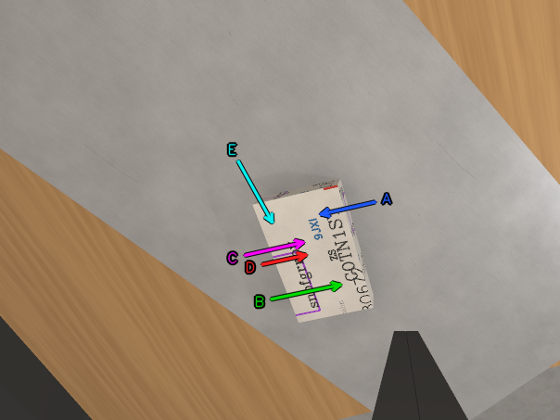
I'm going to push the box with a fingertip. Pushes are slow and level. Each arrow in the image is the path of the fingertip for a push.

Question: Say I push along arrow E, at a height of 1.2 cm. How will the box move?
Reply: It slides, and turns counterclockwise by about 10° (seen from above).
